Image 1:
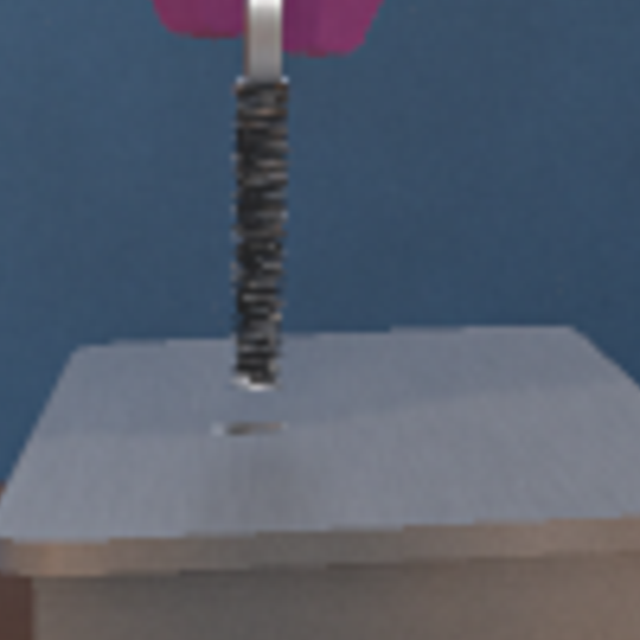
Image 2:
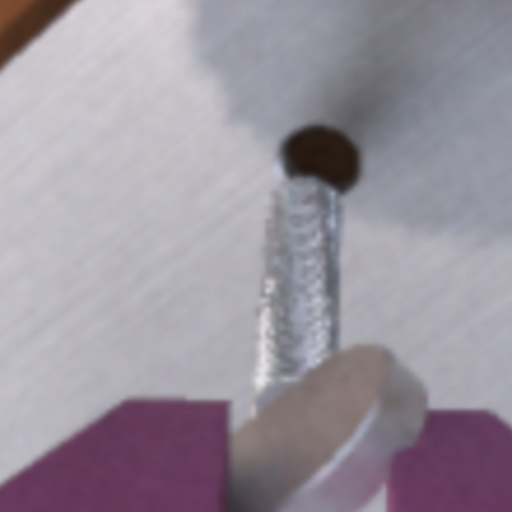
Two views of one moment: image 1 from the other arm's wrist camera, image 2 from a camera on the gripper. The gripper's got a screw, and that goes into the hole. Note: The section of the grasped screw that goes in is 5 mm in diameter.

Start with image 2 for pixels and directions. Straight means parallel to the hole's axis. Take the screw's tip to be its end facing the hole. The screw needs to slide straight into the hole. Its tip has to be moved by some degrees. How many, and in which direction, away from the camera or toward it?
6 degrees, toward the camera.
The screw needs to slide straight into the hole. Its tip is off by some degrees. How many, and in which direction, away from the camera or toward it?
6 degrees, away from the camera.
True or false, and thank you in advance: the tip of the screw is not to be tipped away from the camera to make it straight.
True
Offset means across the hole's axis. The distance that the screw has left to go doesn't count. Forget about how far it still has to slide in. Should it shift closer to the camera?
Yes
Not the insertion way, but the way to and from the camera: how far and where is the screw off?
1.4 mm too far from the camera
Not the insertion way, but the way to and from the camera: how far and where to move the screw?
1.4 mm closer to the camera
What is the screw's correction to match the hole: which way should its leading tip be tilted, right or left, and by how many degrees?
Right, 7 degrees
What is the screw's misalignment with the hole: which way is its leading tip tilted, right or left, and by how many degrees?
Left, 7 degrees
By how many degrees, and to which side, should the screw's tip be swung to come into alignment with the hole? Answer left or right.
7 degrees, right
